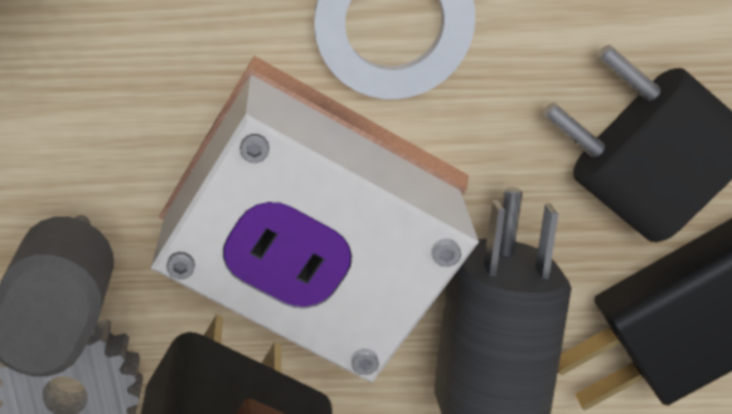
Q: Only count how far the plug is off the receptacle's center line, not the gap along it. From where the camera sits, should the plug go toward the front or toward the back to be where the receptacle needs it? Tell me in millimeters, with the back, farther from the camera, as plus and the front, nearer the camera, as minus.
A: +4.4 mm

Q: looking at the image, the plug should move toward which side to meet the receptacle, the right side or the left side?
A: the right side

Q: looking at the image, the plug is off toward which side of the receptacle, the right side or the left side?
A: the left side

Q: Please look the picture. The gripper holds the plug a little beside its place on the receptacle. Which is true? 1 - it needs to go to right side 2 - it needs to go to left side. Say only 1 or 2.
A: 1

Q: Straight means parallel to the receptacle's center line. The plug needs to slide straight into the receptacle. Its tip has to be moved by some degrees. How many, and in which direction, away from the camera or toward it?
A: 2 degrees, toward the camera.

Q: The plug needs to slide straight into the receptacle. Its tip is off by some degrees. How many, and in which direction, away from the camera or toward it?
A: 2 degrees, away from the camera.

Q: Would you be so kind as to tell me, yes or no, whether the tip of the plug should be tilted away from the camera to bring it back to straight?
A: No
